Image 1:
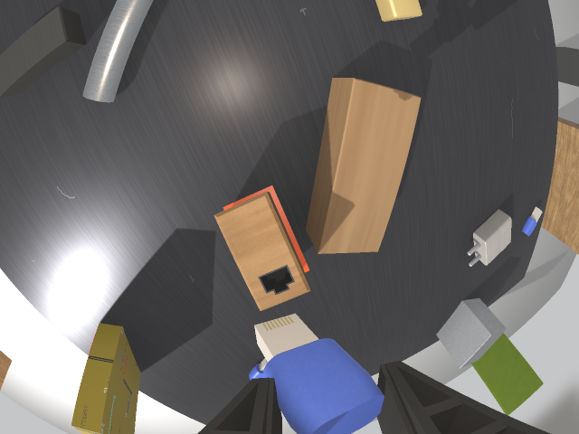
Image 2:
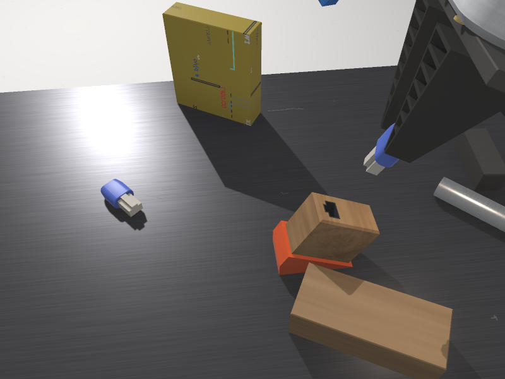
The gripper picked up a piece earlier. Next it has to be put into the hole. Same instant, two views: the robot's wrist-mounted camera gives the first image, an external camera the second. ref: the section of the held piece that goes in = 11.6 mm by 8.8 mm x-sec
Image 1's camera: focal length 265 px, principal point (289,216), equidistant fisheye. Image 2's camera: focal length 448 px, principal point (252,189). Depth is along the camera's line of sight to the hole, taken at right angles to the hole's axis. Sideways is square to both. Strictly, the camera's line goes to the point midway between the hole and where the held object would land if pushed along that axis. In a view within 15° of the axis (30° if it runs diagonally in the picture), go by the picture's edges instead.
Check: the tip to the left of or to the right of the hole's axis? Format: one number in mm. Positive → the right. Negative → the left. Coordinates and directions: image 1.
0.0

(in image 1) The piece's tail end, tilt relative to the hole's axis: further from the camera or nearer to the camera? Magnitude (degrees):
Further, 7°

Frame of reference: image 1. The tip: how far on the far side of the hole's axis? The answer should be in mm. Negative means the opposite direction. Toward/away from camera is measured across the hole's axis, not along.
0.0

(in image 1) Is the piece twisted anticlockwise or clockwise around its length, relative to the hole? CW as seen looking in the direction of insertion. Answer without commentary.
Clockwise
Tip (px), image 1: (275,328)
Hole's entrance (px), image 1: (276,279)
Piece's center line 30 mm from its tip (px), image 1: (336,408)
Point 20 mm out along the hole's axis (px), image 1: (276,297)
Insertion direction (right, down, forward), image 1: [-0.04, -0.09, 1.00]
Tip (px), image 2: (372,165)
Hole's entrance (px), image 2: (332,209)
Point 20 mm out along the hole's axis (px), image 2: (350,189)
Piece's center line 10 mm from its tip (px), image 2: (380,157)
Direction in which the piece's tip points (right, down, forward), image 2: [-0.20, 0.40, 0.89]
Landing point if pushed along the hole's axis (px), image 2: (332,209)
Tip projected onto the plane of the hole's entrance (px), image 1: (276,279)
